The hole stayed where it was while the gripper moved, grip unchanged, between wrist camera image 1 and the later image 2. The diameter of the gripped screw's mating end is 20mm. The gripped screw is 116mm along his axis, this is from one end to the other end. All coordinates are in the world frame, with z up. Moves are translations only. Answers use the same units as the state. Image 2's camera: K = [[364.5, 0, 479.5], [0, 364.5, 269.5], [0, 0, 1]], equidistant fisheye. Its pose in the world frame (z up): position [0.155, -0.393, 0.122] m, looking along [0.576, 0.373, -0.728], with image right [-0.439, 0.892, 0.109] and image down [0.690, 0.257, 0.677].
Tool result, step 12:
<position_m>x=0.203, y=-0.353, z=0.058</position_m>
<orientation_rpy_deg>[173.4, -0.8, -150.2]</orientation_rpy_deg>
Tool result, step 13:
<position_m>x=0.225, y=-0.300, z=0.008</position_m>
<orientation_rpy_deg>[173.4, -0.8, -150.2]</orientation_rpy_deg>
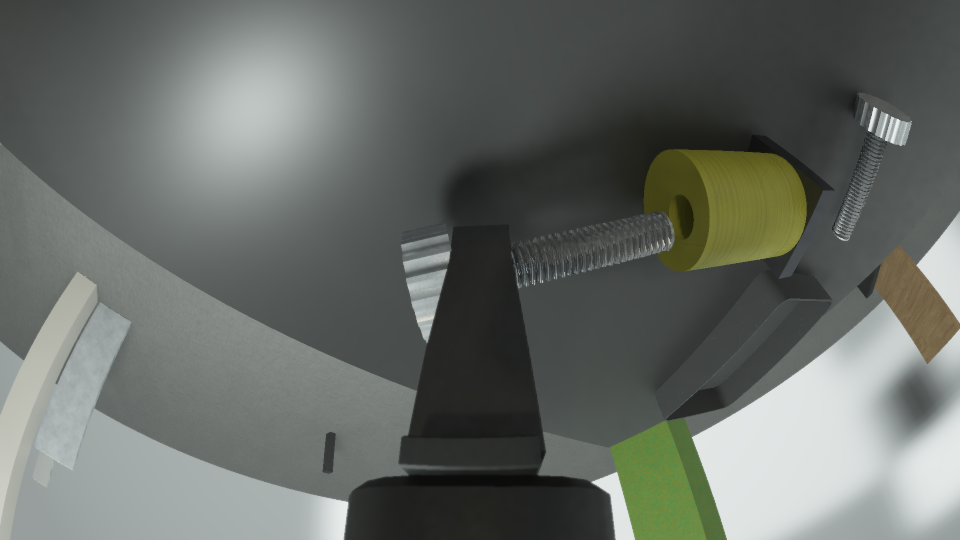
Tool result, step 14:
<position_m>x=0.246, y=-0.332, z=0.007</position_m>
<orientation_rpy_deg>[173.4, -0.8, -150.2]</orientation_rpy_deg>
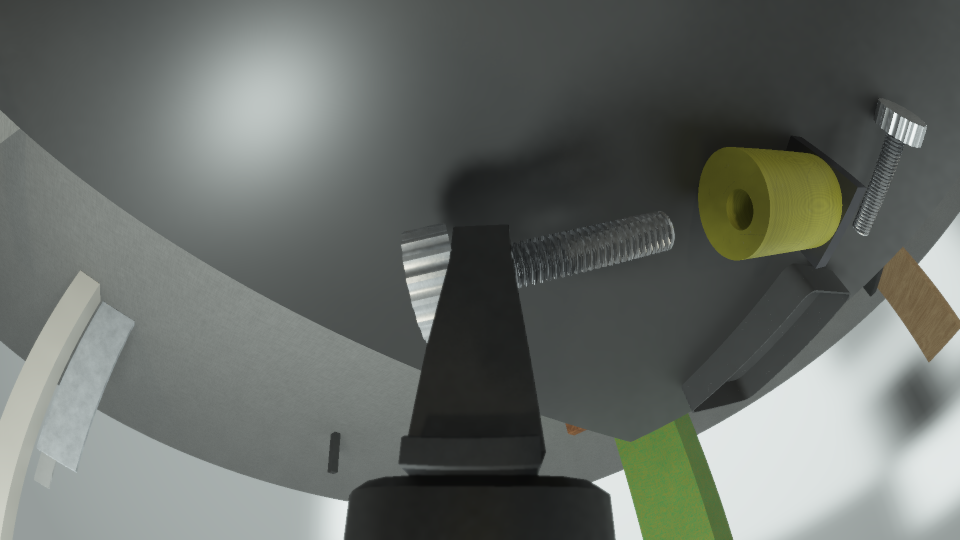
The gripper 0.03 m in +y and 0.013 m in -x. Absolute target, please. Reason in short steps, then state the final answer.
Now at x=0.246, y=-0.332, z=0.007
Move by x=-0.013, y=0.030, z=0.000
x: 0.246 - 0.013 = 0.233
y: -0.332 + 0.030 = -0.302
z: 0.007 + 0.000 = 0.007
Answer: x=0.233, y=-0.302, z=0.007
